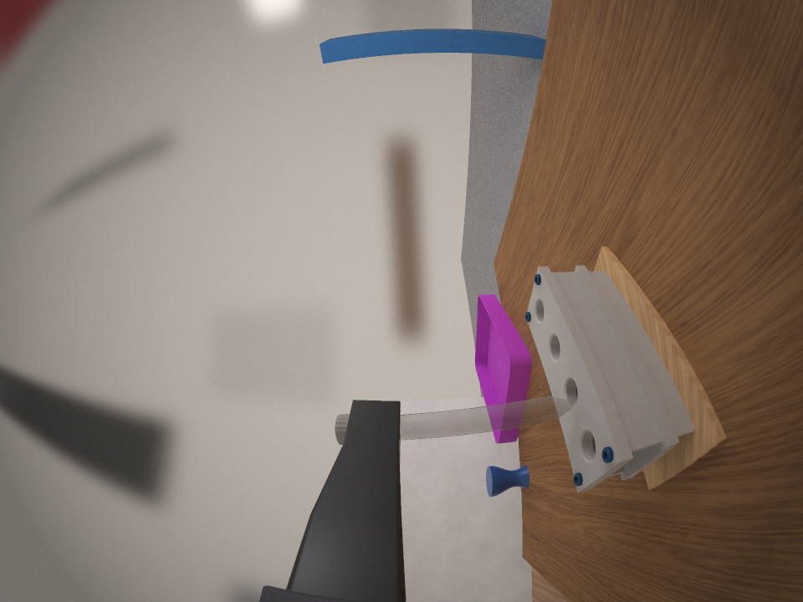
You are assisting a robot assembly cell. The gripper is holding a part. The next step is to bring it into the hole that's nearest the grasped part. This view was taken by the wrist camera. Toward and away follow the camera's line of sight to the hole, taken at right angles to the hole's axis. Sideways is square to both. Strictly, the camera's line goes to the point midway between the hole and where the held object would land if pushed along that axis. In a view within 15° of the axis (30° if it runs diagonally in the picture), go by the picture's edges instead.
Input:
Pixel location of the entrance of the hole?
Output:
(570, 392)

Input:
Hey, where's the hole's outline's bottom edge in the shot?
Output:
(571, 406)

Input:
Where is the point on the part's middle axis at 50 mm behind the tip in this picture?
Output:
(464, 421)

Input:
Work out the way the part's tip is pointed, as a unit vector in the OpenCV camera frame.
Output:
[0.99, -0.12, -0.12]

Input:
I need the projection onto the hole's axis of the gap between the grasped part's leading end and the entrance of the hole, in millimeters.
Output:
3 mm

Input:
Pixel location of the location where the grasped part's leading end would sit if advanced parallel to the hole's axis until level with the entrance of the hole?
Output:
(578, 403)

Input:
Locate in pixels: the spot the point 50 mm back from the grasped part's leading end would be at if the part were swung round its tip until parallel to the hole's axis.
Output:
(465, 416)

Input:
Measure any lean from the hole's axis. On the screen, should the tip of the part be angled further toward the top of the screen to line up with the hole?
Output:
No

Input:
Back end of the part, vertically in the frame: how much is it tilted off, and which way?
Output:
3°, down

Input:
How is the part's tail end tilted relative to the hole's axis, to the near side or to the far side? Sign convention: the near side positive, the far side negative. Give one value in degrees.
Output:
-5

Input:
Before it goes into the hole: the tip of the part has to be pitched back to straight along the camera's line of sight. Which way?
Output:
Away from the lens

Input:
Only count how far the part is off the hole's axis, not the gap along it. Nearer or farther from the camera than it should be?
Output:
nearer

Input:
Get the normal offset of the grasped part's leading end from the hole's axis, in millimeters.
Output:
9 mm
